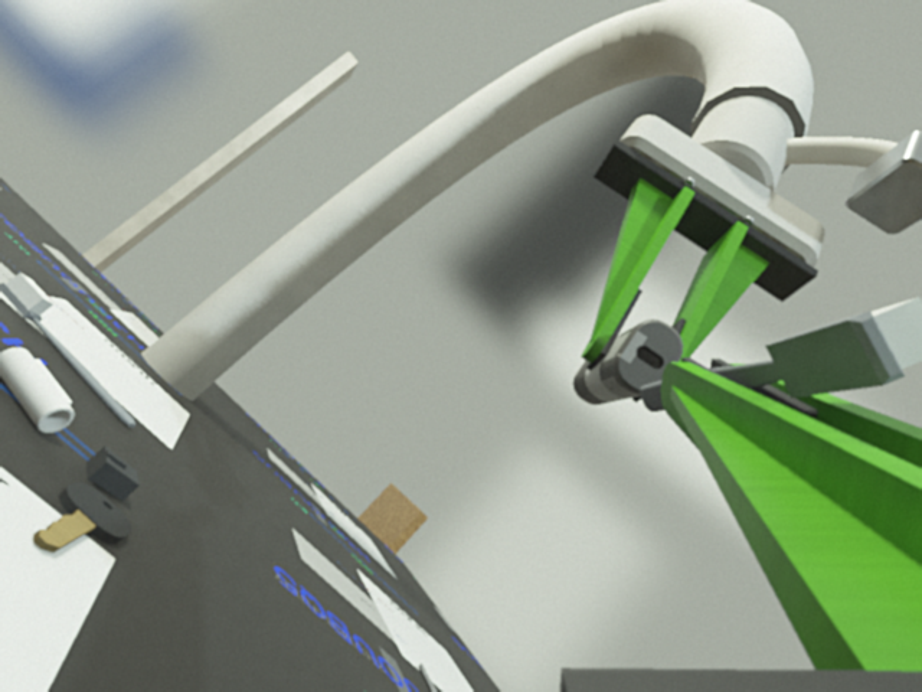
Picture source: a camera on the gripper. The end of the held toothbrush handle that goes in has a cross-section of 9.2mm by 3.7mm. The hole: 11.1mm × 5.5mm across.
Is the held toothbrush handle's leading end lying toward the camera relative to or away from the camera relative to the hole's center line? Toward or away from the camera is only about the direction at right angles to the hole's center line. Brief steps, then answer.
Leading end at (645,400), hole at (650,357)
Gap along the axis ≈ 10.8 mm
Pushed straight in, it lands at (634,402)
Its miss has a component of 29.2 px toward the camera
Scale that way ≈ 2.75 px/mm
Offset = 29.2 / 2.75 = 10.6 mm
=> toward
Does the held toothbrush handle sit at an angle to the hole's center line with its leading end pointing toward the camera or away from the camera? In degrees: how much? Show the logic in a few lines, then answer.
Leading end at (645,400)
50 mm back along its center line: (711,385)
If it were straight, that would be at (713,386)
The difference has a component of 1.7 px toward the camera
At about 3.88 px/mm, that's 1.7 / 3.88 = 0.4 mm
Its back end leans asin(0.4 / 50) = 0° that way
=> 0 deg
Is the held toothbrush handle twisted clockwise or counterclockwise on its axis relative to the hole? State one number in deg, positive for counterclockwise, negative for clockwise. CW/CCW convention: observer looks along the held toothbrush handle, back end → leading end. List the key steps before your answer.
Across its leading end, its midline runs from (641,392) to (648,407)
Matched to the hole, that would run from (638,395) to (652,404)
So it's rolled about 33° clockwise
=> -33
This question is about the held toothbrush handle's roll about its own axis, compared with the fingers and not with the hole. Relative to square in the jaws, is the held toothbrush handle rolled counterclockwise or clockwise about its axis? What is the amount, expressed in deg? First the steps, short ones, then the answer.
Across its leading end, its midline runs from (641,392) to (648,407)
Square in the fingers, that would run from (644,391) to (645,408)
So it's rolled about 23° counterclockwise
=> 23 deg counterclockwise
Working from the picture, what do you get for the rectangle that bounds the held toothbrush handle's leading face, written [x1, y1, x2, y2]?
[639, 392, 650, 407]
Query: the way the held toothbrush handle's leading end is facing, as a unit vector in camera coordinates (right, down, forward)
[-0.01, 0.18, 0.98]
